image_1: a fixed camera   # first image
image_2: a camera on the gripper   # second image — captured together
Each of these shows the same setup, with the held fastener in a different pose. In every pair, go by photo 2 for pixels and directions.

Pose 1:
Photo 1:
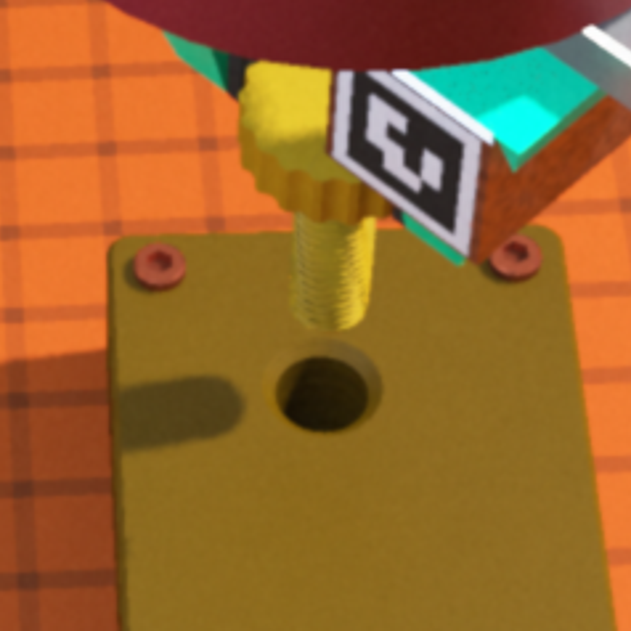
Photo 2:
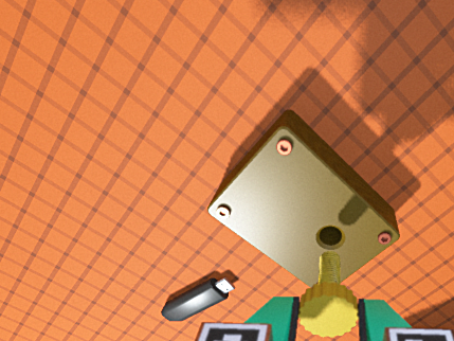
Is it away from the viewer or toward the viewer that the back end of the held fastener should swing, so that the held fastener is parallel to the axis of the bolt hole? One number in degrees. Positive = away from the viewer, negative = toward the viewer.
0

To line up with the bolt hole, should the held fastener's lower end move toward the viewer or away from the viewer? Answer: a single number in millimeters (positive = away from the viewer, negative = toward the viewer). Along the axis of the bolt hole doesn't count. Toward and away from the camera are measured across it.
0.0

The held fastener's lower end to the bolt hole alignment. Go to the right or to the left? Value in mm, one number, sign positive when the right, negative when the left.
0.0
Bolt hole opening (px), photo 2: (330, 237)
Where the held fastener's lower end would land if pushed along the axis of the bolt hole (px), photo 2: (330, 237)
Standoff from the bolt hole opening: 14.3 mm

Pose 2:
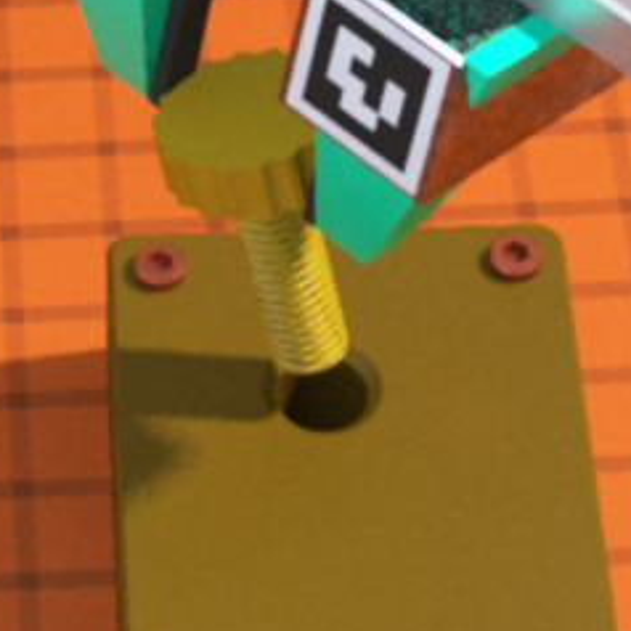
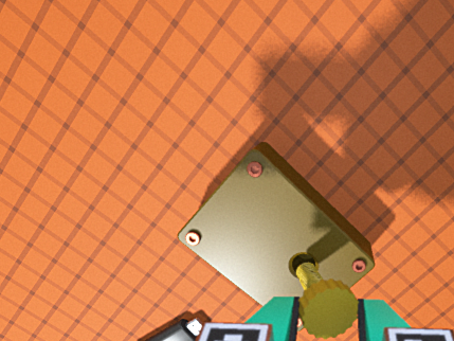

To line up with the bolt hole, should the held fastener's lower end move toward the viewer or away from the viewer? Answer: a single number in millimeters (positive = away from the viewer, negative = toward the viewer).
0.8

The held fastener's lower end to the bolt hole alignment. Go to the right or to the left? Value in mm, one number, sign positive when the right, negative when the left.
-1.2
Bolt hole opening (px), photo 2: (303, 266)
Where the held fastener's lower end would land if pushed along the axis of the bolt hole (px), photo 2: (306, 264)
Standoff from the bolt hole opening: 5.7 mm

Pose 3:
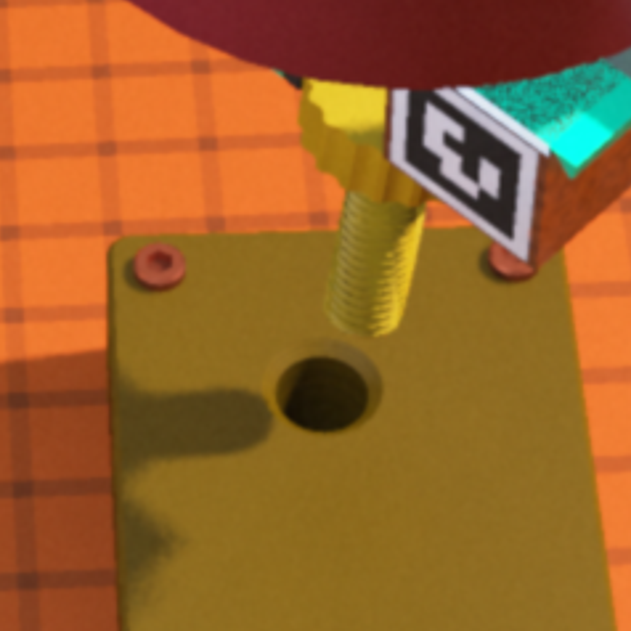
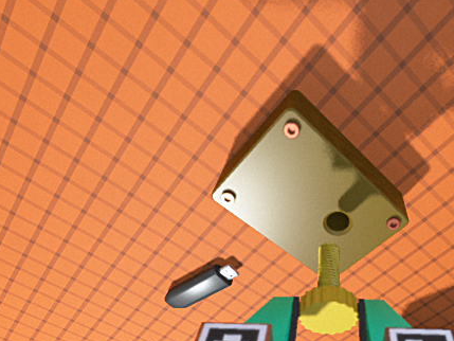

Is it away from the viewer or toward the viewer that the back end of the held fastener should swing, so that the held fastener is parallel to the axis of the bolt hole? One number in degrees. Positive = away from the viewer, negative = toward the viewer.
-8

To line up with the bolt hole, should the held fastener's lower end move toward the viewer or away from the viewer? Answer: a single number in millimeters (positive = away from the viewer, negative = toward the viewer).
-1.0

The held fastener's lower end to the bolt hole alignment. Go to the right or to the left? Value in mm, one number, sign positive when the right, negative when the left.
3.5
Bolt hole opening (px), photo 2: (338, 223)
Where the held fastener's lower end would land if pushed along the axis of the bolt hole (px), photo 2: (329, 225)
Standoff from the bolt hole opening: 15.2 mm
